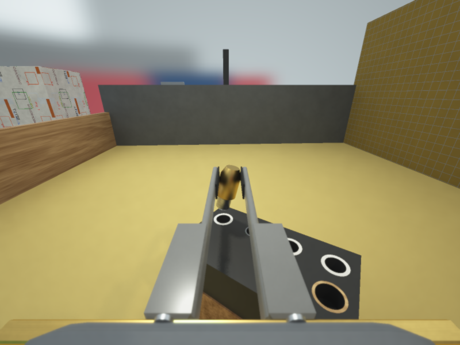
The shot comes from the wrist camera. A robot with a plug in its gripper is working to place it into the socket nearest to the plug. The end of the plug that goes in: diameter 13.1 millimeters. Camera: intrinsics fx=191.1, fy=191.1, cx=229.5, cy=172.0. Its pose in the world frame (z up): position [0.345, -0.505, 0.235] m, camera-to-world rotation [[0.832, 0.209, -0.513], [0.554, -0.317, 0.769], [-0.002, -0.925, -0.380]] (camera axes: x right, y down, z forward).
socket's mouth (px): (223, 218)
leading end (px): (222, 207)
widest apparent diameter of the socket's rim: 14 px
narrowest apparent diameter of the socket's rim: 9 px
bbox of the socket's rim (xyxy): [216, 214, 230, 223]
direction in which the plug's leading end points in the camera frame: [-0.24, 0.91, 0.35]
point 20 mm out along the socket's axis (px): (223, 201)
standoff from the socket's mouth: 13.2 mm
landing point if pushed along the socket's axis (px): (222, 219)
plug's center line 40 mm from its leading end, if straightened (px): (221, 168)

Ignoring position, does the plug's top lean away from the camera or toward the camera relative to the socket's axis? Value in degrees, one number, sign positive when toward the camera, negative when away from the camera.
0

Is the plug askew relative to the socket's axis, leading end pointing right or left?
left

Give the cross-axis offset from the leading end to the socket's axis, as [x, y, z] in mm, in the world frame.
[0.5, 0.7, 0.0]

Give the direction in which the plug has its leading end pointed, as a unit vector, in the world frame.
[-0.19, -0.15, -0.97]

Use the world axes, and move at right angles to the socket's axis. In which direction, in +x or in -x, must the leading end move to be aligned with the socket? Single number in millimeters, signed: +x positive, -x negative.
0.5

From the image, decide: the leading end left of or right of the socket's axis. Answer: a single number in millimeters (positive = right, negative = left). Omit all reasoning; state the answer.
-0.8
